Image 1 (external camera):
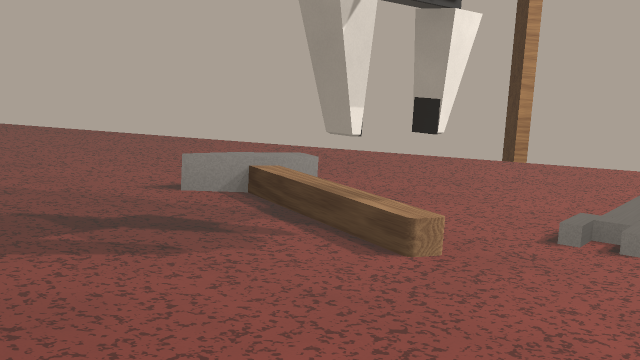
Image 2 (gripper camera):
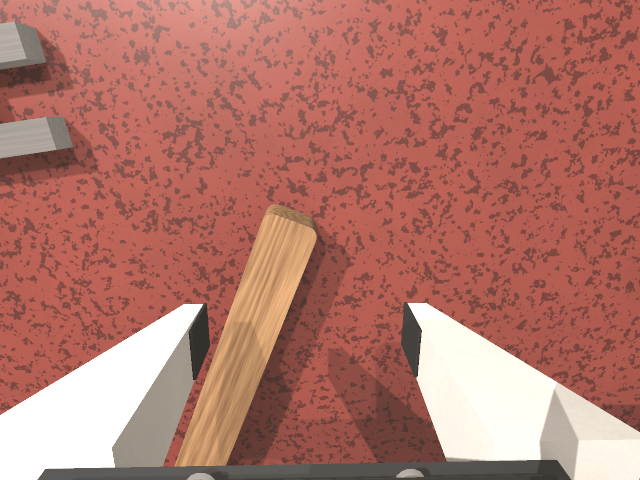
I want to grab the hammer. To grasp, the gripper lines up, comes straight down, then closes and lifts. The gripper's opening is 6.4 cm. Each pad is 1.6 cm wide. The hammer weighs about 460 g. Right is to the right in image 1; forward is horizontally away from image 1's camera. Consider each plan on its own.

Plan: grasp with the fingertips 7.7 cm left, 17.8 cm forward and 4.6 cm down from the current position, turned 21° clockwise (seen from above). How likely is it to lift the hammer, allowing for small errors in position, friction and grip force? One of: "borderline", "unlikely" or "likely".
unlikely

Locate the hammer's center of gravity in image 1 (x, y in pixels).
(267, 174)

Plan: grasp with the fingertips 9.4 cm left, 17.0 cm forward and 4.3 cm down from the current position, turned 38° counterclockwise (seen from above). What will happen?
It's held firmly, and lifts cleanly.
